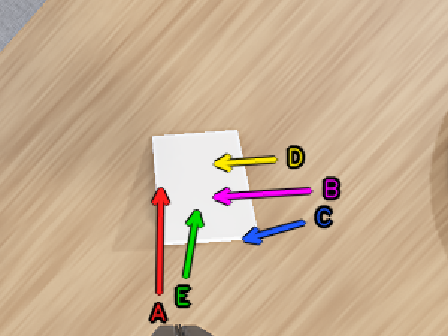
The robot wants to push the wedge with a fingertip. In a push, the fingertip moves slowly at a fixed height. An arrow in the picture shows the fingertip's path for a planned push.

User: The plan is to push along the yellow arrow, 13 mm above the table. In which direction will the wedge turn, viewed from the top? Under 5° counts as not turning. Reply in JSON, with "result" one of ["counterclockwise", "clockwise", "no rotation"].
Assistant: {"result": "counterclockwise"}
